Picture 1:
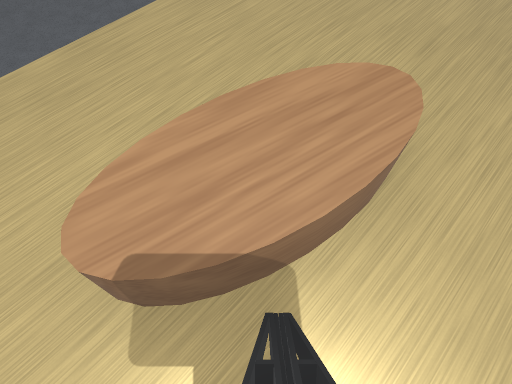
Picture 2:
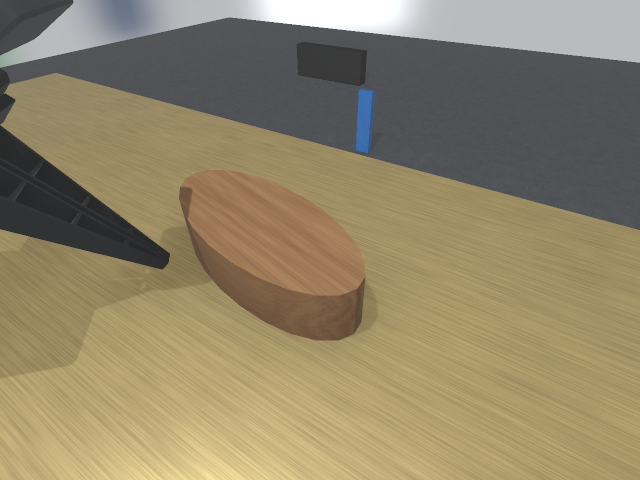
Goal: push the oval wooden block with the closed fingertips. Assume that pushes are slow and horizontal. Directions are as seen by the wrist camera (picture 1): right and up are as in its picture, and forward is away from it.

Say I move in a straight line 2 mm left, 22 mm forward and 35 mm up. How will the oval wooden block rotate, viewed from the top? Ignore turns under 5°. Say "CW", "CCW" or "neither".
neither

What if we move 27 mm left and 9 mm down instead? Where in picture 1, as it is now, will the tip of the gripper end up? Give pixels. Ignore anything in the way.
[206, 346]

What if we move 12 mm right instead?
[310, 320]
